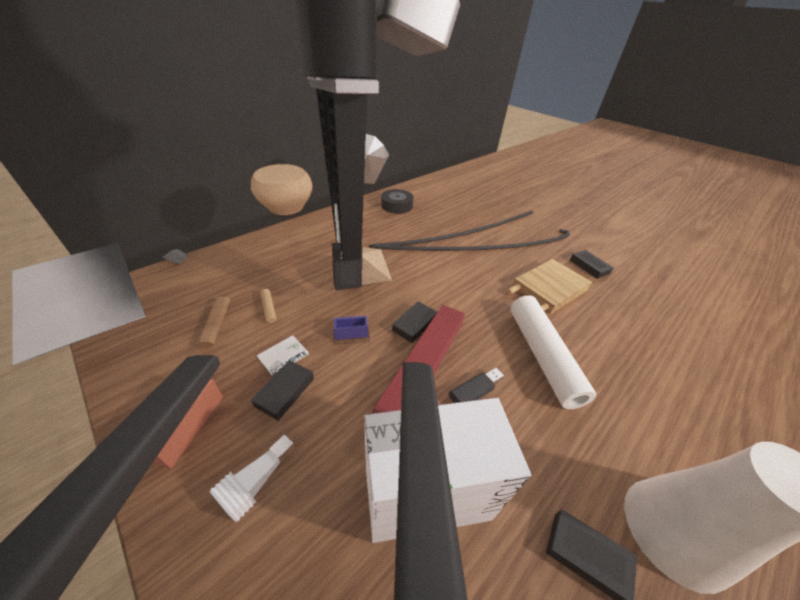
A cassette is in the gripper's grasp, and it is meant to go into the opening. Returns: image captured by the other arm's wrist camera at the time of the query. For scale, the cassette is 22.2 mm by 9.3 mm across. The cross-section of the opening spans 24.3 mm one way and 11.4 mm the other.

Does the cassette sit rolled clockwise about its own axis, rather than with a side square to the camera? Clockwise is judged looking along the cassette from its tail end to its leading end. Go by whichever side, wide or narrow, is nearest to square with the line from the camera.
no
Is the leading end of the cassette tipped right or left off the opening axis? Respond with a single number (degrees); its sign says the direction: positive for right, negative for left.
-2.5
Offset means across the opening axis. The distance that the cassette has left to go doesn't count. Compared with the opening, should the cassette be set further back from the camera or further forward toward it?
Further forward
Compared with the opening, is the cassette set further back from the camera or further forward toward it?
Further back
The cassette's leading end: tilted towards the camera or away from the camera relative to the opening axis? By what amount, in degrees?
away, 2.5 degrees
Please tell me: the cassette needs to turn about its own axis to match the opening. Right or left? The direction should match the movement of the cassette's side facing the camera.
left
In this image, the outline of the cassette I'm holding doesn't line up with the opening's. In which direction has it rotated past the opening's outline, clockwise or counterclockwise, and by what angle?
Counterclockwise, 11.5°.
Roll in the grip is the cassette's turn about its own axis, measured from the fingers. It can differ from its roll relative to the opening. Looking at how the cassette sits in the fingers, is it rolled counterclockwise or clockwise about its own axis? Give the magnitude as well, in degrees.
counterclockwise, 0.1 degrees
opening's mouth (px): (350, 322)
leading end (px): (347, 286)
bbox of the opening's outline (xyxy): [336, 317, 365, 327]
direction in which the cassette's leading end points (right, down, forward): [-0.08, 0.80, 0.59]
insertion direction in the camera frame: [-0.03, 0.83, 0.56]
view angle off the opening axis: 52.1 degrees
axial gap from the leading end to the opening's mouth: 25.2 mm
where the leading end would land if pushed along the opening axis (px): (349, 310)
